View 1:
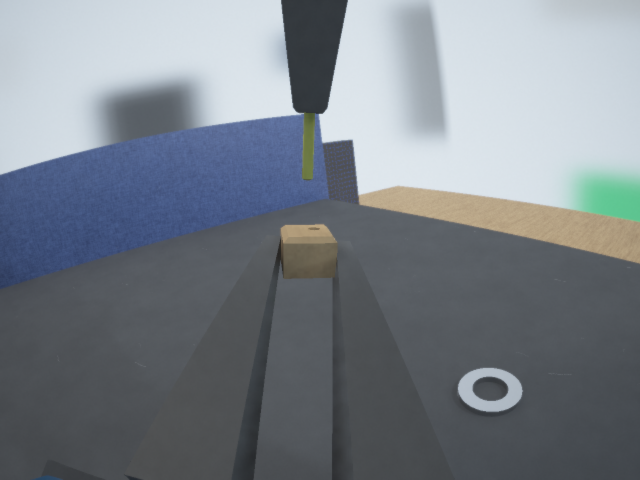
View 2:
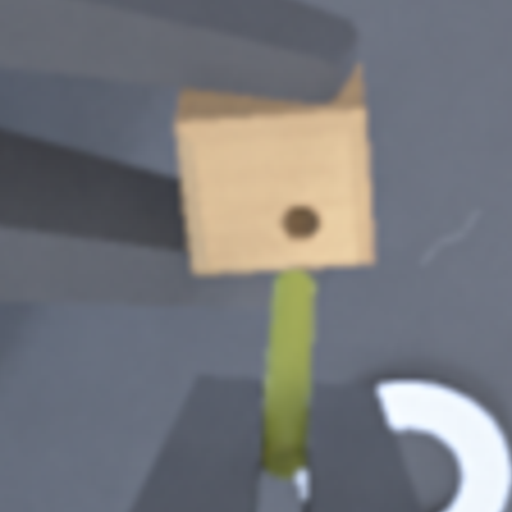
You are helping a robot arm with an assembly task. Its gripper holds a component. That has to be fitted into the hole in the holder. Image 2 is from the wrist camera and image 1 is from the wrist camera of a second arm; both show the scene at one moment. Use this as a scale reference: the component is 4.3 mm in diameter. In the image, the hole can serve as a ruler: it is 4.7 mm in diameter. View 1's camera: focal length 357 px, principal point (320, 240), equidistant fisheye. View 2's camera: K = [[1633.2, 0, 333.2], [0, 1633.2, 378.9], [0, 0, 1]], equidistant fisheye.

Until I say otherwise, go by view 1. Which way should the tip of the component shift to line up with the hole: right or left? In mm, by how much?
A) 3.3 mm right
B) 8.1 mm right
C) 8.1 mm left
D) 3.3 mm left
A
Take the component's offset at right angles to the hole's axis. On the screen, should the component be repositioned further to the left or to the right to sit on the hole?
It should be repositioned further to the right.
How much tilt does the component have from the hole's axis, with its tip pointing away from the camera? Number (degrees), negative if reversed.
2
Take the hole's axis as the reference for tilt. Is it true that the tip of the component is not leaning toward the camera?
Yes
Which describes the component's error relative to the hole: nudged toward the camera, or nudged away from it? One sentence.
It's nudged toward the camera.
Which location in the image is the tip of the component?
(307, 179)
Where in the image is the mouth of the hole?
(314, 228)
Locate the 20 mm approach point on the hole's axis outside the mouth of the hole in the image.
(315, 179)
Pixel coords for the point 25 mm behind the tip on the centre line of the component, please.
(309, 115)
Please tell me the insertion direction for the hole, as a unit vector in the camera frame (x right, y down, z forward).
[-0.04, 0.96, 0.29]
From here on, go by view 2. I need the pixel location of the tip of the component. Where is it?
(294, 284)
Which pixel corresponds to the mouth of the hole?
(300, 223)
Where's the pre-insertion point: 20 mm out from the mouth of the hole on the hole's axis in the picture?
(301, 311)
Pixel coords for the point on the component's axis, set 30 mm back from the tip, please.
(283, 449)
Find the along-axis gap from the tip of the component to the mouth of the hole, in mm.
20.0 mm
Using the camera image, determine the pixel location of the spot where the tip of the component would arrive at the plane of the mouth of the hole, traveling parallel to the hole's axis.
(294, 198)
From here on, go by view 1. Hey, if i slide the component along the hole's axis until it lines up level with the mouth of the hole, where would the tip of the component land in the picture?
(306, 229)
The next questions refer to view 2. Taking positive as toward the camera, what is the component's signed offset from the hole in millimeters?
+3.3 mm
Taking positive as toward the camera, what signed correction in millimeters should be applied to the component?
-3.3 mm
